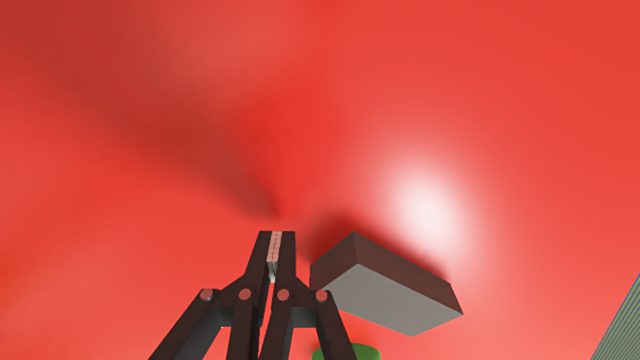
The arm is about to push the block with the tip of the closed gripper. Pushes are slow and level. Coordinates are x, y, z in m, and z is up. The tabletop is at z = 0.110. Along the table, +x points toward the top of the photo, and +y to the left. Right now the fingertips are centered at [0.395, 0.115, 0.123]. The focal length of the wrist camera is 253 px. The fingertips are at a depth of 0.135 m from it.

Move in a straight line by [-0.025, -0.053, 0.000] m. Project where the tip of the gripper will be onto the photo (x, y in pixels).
[372, 269]

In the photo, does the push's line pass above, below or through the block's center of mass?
Above it

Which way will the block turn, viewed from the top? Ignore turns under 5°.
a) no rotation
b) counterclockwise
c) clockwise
c
